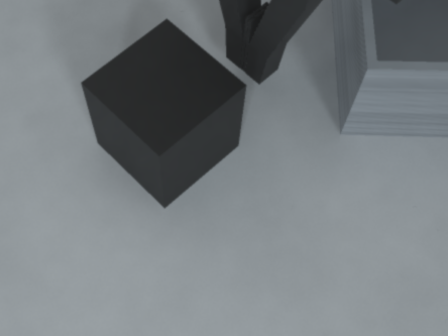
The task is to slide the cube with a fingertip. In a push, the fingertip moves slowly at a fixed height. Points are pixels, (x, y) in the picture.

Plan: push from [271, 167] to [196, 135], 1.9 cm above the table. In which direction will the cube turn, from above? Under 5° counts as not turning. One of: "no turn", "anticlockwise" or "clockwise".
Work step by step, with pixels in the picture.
In the picture, it goes mostly left.
The center of mass is at [165, 116]. Projected to the push's height, it's at [166, 122].
The push's line passes through the center of mass.
Pushing left, through the center of mass, slides it with almost no turn.
Answer: no turn
